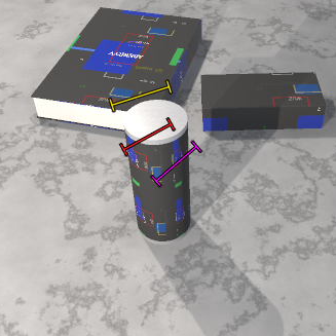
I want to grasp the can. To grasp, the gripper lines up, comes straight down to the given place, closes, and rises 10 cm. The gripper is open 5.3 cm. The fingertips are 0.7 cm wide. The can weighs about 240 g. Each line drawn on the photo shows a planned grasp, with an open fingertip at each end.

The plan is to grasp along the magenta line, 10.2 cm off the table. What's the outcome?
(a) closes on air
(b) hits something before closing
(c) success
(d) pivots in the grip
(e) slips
e
